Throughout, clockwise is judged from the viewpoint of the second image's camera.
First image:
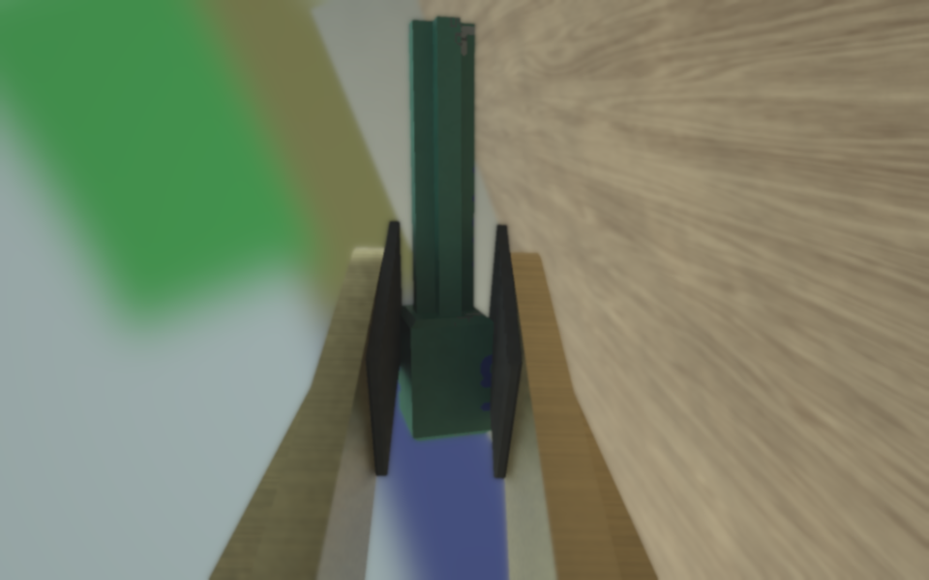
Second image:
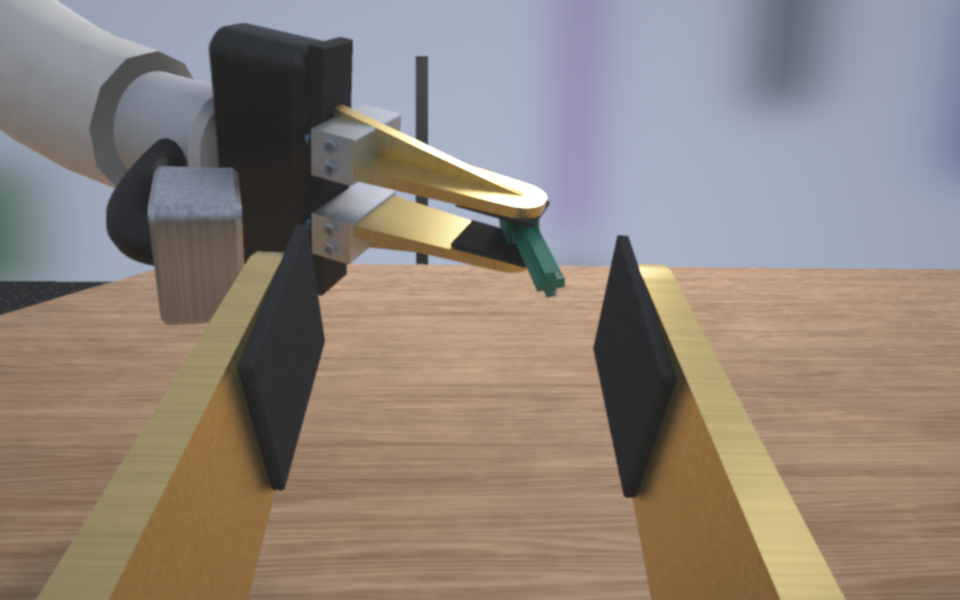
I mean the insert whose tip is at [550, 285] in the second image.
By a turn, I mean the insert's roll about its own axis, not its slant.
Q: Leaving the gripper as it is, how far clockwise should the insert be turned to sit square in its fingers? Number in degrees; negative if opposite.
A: 13.7
